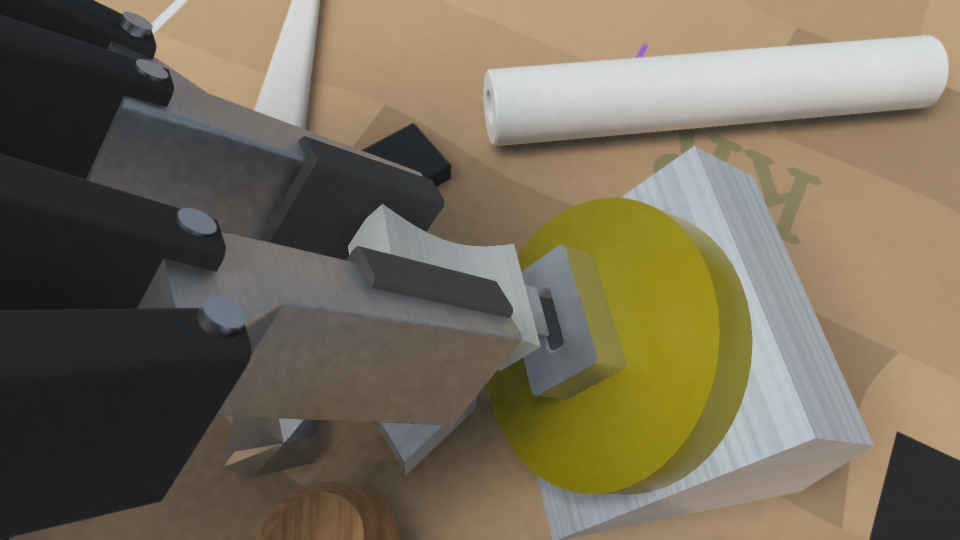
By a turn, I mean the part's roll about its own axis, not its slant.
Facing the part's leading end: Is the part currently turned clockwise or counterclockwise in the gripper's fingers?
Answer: Counterclockwise

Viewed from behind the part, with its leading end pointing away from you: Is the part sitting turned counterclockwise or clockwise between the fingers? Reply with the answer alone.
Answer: Clockwise

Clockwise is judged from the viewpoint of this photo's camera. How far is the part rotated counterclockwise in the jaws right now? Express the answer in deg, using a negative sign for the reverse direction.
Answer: -19
